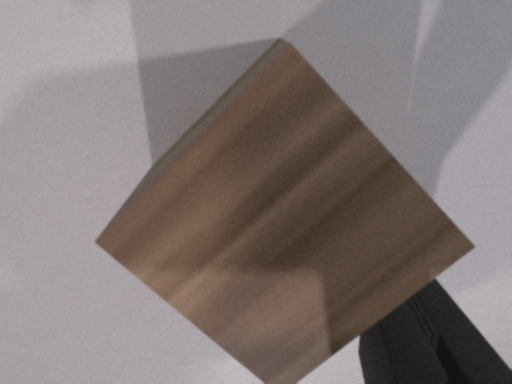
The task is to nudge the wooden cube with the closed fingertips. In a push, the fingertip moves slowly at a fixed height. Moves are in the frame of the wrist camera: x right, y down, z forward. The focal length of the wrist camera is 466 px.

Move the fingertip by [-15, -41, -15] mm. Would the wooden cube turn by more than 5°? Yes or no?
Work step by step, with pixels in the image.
The push goes from [394, 315] to [338, 120].
In the image, it goes mostly up.
The center of mass is at [279, 197]. Projected to the push's height, it's at [277, 186].
The push's line passes right of the center of mass.
Pushing up, right of the center of mass, turns it counterclockwise.
Answer: Yes
